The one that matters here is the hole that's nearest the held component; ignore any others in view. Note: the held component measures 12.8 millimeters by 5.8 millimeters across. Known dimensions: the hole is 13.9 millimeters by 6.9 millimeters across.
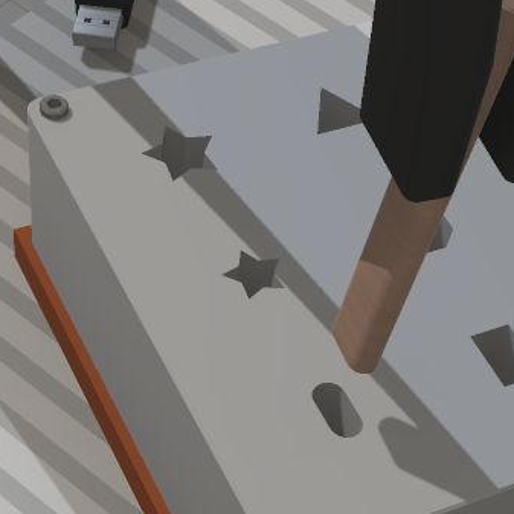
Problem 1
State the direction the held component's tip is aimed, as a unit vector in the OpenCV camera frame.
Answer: [-0.21, 0.56, 0.80]

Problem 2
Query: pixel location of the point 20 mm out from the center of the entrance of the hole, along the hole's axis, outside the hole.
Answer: [355, 343]

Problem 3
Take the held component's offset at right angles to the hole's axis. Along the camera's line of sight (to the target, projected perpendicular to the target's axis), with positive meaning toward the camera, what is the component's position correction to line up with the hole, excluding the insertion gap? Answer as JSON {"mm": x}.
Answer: {"mm": 1.0}

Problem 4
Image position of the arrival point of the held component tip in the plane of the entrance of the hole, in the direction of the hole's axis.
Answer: [337, 405]

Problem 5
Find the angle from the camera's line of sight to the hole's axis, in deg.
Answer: 39 degrees

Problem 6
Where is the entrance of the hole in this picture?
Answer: [337, 409]

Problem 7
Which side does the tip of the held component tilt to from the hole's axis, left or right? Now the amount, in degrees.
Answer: left, 5 degrees

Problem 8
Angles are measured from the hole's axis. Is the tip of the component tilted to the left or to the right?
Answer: The tip is tilted to the left.

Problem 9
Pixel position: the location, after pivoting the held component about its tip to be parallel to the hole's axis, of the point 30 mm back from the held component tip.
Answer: [385, 233]

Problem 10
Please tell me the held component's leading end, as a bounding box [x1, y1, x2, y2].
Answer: [331, 324, 375, 375]

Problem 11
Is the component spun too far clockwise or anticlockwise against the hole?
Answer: clockwise

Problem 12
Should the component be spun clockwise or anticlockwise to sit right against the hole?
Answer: anticlockwise

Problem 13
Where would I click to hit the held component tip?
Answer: [353, 349]

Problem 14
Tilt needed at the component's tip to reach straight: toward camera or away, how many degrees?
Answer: Away, 5°

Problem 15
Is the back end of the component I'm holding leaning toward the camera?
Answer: No.

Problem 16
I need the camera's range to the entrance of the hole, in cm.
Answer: 26.8 cm

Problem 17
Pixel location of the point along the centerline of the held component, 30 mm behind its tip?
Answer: [404, 227]

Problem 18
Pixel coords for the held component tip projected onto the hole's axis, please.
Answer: [352, 353]
